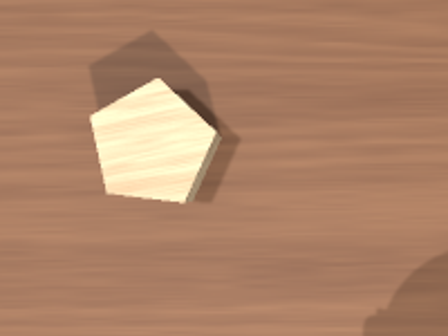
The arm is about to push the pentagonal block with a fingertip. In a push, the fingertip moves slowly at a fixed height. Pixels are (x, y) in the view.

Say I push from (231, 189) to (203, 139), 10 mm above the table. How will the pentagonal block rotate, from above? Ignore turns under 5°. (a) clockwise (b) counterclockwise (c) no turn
b
